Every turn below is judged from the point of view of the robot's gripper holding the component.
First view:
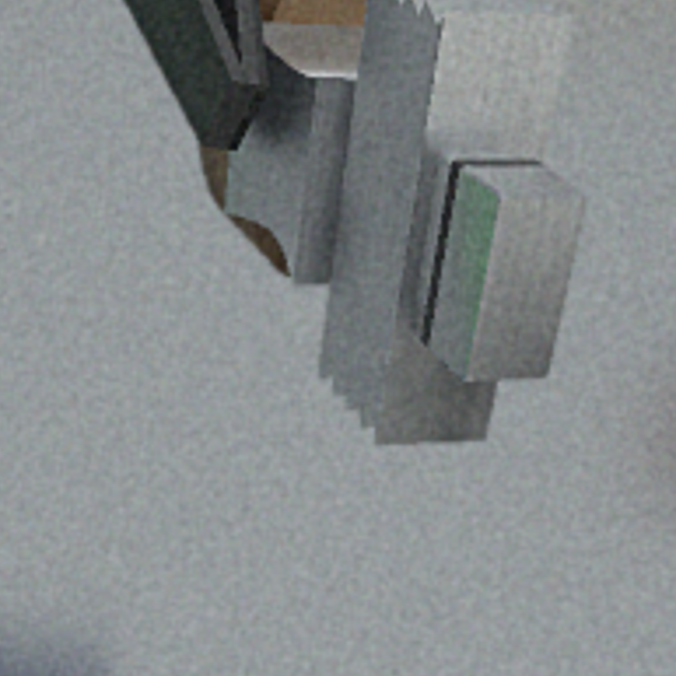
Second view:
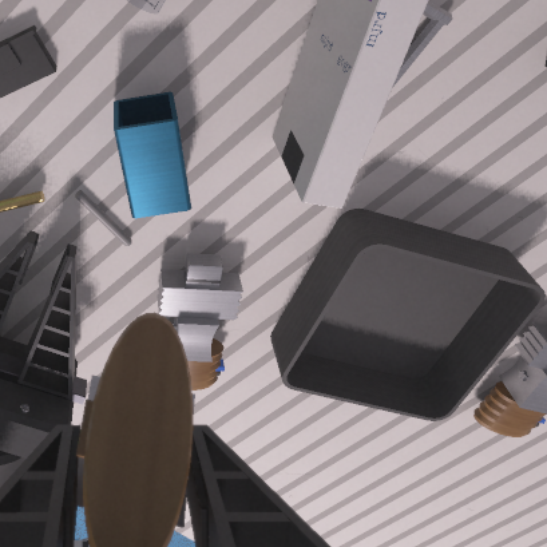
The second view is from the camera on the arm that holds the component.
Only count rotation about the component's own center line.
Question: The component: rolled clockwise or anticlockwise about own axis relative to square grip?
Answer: clockwise
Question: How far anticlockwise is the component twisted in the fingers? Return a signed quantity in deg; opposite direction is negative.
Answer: -9
